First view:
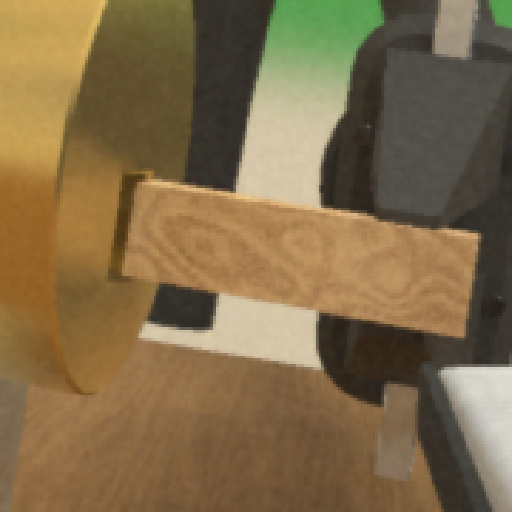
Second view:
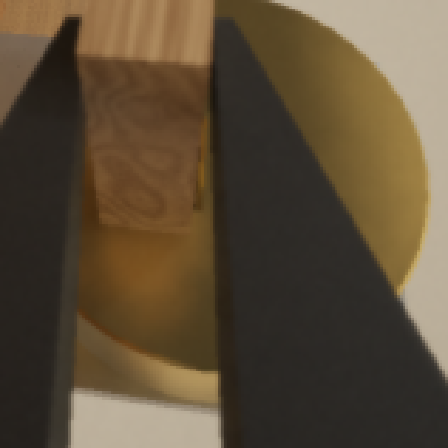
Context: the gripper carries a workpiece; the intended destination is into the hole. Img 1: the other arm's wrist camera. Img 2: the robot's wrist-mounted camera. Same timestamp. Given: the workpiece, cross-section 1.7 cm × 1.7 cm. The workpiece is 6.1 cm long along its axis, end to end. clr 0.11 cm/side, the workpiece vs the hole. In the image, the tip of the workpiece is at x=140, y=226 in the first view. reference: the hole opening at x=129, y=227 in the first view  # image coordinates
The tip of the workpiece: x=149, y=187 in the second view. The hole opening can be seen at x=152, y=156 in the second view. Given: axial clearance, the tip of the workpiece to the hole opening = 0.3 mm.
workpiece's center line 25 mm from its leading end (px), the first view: x=272, y=249
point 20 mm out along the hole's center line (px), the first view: x=237, y=245
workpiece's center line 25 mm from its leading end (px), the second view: x=149, y=129
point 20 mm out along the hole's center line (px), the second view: x=153, y=108
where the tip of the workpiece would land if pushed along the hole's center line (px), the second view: x=149, y=188
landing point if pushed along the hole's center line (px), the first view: x=139, y=226
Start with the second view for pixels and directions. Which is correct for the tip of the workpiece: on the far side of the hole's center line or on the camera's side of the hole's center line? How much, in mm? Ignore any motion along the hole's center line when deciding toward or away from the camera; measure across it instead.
6.8 mm to the camera's side
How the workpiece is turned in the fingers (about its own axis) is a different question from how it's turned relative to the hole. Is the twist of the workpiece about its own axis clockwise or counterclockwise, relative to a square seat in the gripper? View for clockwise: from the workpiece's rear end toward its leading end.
clockwise
